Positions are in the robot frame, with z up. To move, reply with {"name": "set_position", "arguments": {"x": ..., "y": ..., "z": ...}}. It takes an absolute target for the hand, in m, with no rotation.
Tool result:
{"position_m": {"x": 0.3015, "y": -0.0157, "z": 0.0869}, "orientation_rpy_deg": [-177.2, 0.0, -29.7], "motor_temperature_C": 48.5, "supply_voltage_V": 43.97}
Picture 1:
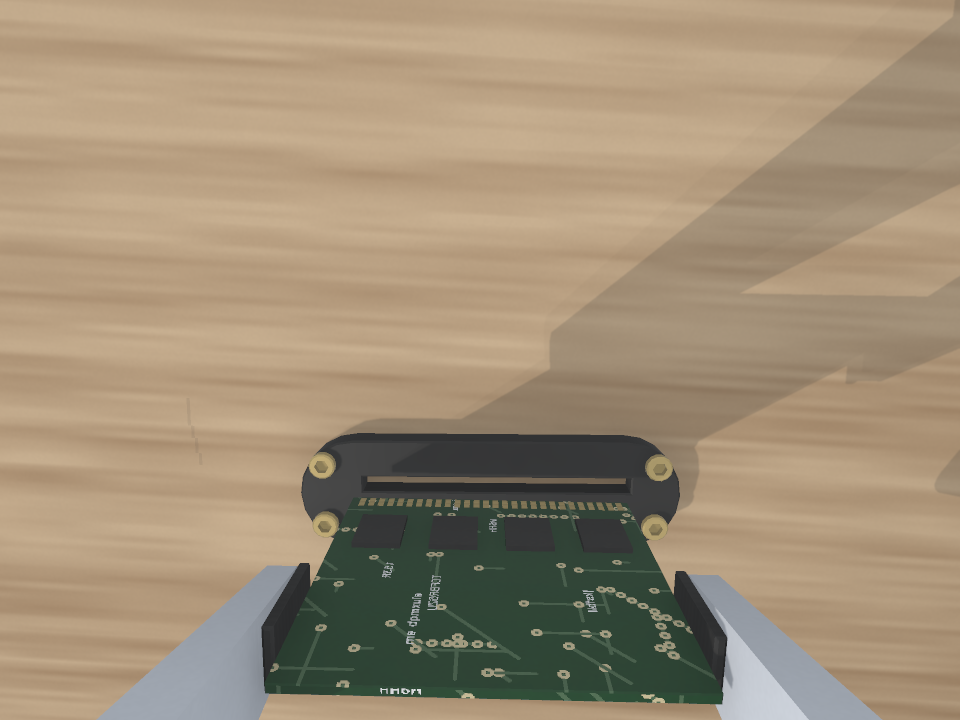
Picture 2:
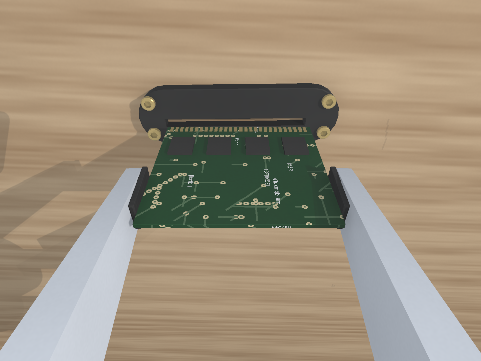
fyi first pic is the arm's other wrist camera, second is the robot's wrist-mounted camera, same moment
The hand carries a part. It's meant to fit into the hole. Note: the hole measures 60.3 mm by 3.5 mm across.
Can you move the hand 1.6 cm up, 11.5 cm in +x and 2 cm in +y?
{"name": "set_position", "arguments": {"x": 0.4165, "y": 0.0043, "z": 0.1029}}
